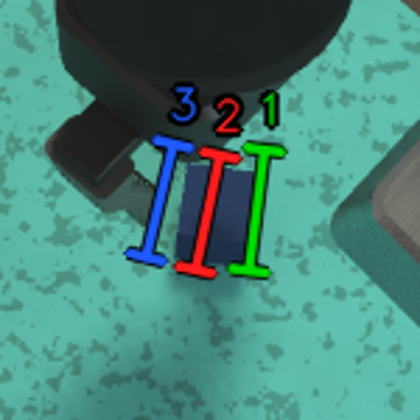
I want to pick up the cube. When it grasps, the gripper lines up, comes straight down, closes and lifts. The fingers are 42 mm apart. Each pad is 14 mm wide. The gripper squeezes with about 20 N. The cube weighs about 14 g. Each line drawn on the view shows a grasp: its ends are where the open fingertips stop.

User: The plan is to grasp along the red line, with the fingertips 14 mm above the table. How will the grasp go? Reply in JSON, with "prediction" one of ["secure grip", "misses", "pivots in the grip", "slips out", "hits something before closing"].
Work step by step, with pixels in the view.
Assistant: Open fingertips: [195, 269] and [220, 155]
Way in: clear.
The fingers overlap it by 11 mm from their tips.
Width at the pads: 25 mm
Once gripped, the pads press on it head-on.
Weight: about 14 g
Center of mass: [217, 216], 3 mm horizontally from the middle of where it's gripped
The pads can hold that.
Answer: {"prediction": "secure grip"}
